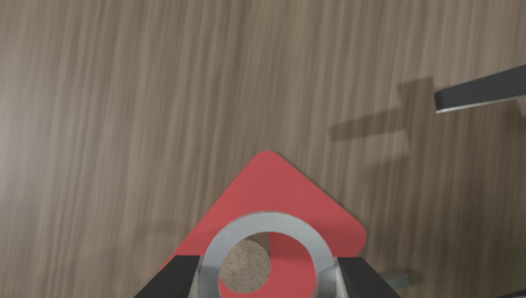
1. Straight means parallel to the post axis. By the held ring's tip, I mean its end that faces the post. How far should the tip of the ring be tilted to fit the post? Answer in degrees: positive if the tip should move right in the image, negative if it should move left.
+4°

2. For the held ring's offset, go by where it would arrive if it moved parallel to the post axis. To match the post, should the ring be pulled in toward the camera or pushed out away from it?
Pushed out

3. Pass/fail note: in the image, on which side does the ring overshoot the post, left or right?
Right
